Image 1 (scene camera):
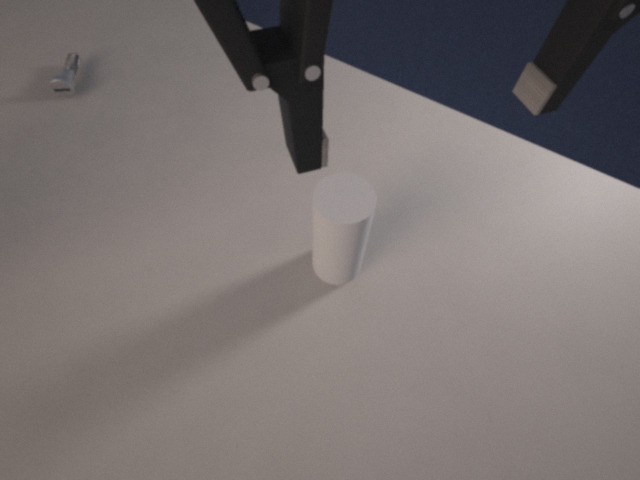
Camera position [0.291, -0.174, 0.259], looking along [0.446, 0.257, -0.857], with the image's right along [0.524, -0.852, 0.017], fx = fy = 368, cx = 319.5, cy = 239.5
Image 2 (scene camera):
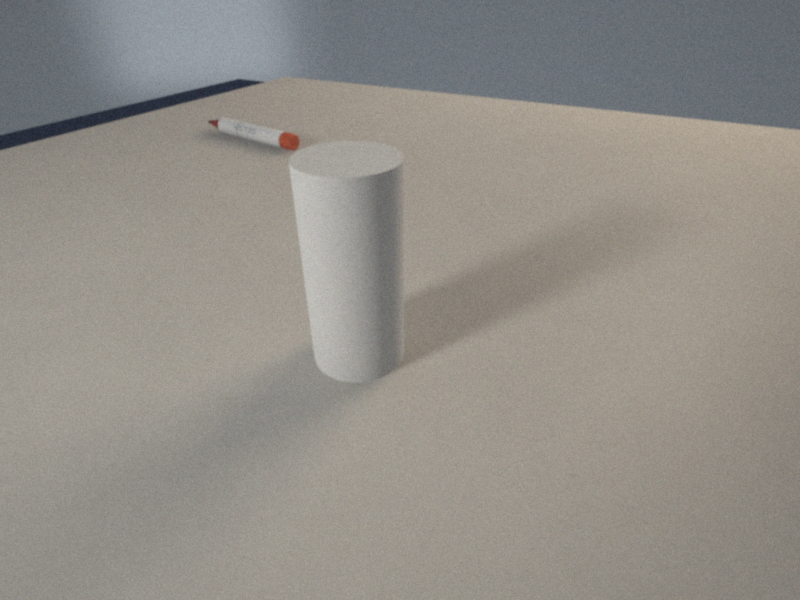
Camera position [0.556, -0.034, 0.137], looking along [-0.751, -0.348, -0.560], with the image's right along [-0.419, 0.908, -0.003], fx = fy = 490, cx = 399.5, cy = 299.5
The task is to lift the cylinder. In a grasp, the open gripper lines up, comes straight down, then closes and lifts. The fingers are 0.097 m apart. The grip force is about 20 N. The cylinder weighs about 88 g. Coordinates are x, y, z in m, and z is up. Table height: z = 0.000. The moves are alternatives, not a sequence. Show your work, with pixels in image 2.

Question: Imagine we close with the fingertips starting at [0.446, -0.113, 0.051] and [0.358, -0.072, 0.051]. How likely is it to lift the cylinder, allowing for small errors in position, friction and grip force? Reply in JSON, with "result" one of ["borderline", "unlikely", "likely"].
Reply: Open fingertips: [321, 289] and [513, 210]
Their height above the table: 0.051 m
Way in: clear.
The fingers overlap it by 0.033 m from their tips.
They meet a corner or a slope.
That's too steep for friction to hold.
Answer: {"result": "unlikely"}

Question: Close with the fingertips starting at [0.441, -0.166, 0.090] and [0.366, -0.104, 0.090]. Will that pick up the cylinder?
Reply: Open fingertips: [179, 144] and [440, 112]
Their height above the table: 0.090 m
Way in: clear.
Between the pads: nothing. They close 0.005 m short of it.
Answer: No.

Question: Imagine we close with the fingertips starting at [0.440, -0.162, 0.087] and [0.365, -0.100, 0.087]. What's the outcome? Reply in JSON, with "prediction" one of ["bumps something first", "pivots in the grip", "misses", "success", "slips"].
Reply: Open fingertips: [191, 153] and [449, 119]
Their height above the table: 0.087 m
Way in: clear.
Between the pads: nothing. They close 0.003 m short of it.
Answer: {"prediction": "misses"}

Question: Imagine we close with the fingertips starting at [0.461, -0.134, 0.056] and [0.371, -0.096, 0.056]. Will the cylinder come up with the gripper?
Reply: Open fingertips: [237, 284] and [450, 201]
Their height above the table: 0.056 m
Way in: clear.
The fingers overlap it by 0.029 m from their tips.
Width at the pads: 0.037 m
Once gripped, the pads press on it head-on.
Weight: about 88 g
Center of mass: [353, 266], 0.003 m horizontally from the middle of where it's gripped
The pads can hold that.
Answer: Yes.

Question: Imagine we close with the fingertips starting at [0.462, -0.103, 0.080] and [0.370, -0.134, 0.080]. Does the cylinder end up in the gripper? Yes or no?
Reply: Open fingertips: [311, 234] and [369, 131]
Their height above the table: 0.080 m
Way in: clear.
The fingers overlap it by 0.005 m from their tips.
Width at the pads: 0.038 m
Once gripped, the pads press on it head-on.
Weight: about 88 g
Center of mass: [353, 266], 0.001 m horizontally from the middle of where it's gripped
The pads can hold that.
Answer: Yes

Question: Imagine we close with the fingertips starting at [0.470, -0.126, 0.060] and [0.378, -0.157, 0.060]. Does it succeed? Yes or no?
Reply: Open fingertips: [234, 295] and [317, 176]
Their height above the table: 0.060 m
Way in: clear.
The fingers overlap it by 0.025 m from their tips.
They meet a corner or a slope.
That's too steep for friction to hold.
Answer: No
